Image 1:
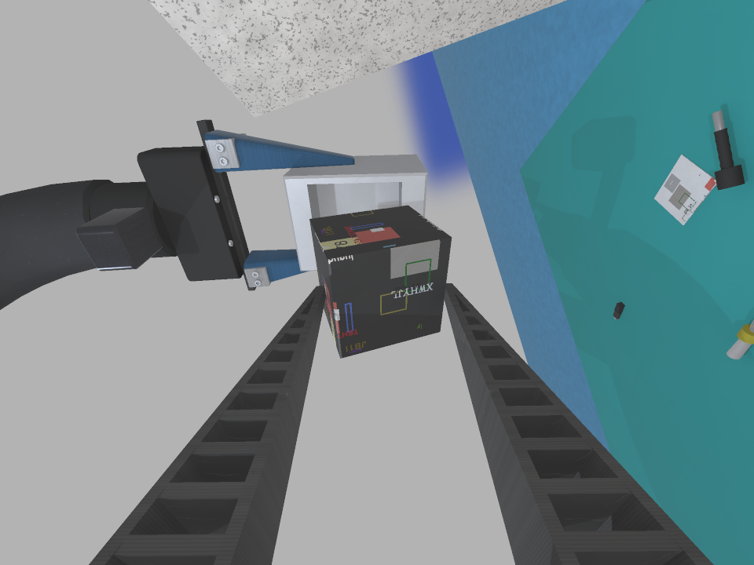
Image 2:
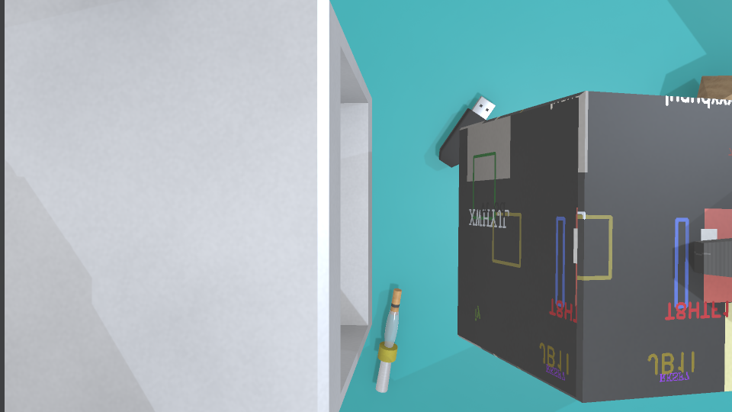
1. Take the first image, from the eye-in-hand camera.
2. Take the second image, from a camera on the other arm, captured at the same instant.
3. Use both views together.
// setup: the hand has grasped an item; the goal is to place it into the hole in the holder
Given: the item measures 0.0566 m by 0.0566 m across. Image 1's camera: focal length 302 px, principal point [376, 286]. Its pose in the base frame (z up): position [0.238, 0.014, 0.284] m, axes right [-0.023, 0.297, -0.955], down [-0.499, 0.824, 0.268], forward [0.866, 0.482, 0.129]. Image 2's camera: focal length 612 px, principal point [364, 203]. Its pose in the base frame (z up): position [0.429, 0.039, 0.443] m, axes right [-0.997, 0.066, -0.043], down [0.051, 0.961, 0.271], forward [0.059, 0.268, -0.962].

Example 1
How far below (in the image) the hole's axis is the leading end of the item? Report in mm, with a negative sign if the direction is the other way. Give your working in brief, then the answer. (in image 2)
Leading end at [506, 238], hole at [357, 216]
Gap along the axis ≈ 33.3 mm
Pushed straight in, it lands at [359, 237]
Its miss has a component of 21.1 px toward the bottom of the picture
Scale that way ≈ 4.42 px/mm
Offset = 21.1 / 4.42 = 4.8 mm
Final answer: 4.8

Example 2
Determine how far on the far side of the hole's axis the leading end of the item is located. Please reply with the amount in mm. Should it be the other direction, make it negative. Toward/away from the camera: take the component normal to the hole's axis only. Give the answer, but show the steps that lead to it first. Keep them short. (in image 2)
Image 2: leading end at [506, 238], hole at [357, 216]
Image 1: leading end at [362, 256], hole at [357, 228]
Let g be the gap along the axis, d the offset away from image 2's camera, and s the offset downward in image 2
s ≈ 4.8 mm
In image 2 it looks 33.7 mm out along the axis: 1.0 g + 0.1 d = 33.7
In image 1 it looks 5.9 mm across the axis (right is positive): 0.99 d + 0.16 s = 5.9
Solving: g = 33.2 mm, d = 5.2 mm
Final answer: 5.2

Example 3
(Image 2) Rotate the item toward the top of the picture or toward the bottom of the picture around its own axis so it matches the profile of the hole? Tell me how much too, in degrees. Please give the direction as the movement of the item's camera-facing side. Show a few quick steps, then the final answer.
Across its leading end, its midline runs from [505, 359] to [507, 116]
Matched to the hole, that would run from [505, 359] to [507, 116]
So it's rolled about 0°
Final answer: 0 degrees

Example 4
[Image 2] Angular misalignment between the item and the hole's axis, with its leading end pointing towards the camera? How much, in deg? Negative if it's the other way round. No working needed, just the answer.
19
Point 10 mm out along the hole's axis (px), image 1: [356, 233]
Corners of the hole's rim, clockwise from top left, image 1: [306, 184], [402, 181], [400, 265], [319, 267]
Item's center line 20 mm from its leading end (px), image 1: [373, 272]
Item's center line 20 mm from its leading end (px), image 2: [584, 237]
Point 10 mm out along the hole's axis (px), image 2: [402, 216]
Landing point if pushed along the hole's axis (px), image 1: [364, 234]

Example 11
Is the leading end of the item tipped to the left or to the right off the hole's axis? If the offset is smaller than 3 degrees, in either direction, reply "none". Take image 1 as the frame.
Left

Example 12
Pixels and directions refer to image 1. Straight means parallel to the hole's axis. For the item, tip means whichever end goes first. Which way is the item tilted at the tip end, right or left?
Left

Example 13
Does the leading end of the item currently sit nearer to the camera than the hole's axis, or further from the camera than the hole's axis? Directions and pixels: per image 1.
Further

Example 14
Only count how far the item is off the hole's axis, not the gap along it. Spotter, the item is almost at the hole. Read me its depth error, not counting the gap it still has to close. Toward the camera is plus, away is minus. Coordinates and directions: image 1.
-4.1 mm
